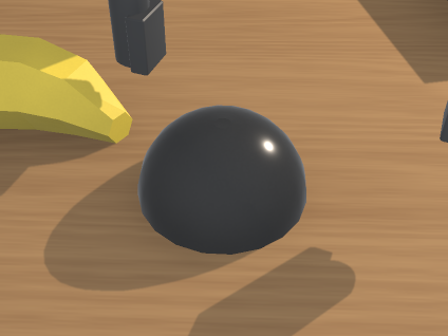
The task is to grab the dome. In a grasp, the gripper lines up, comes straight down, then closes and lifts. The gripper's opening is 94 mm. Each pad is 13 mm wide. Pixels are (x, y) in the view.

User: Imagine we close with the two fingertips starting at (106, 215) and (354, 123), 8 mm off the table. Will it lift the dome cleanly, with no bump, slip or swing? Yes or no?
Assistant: Yes
